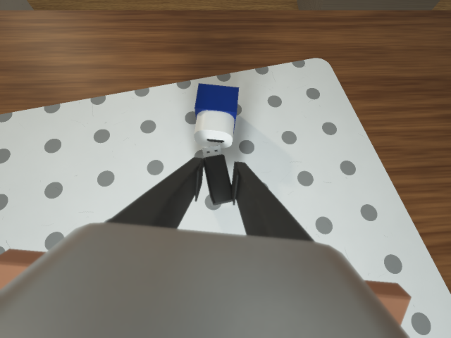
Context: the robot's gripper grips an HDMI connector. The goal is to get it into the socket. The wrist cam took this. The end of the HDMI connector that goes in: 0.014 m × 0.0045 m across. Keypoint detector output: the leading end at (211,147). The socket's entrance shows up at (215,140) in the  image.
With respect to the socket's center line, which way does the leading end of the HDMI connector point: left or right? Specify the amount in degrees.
Left, 18 degrees

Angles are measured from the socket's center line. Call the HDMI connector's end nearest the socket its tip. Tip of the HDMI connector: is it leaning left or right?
Left.

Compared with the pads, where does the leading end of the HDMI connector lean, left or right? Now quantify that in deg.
Left, 17 degrees

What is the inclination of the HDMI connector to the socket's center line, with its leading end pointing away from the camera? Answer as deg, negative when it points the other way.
0

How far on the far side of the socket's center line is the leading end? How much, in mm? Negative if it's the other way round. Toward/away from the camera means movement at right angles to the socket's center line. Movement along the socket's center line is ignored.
-2.4

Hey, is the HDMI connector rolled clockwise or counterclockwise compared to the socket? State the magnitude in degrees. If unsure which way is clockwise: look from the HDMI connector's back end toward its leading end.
Clockwise, 1 degree
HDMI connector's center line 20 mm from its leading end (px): (216,171)
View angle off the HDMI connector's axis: 66 degrees
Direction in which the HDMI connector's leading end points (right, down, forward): [-0.22, -0.92, 0.31]
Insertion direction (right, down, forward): [0.09, -0.93, 0.35]
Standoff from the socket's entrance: 7.6 mm
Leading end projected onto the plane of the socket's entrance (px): (212,139)
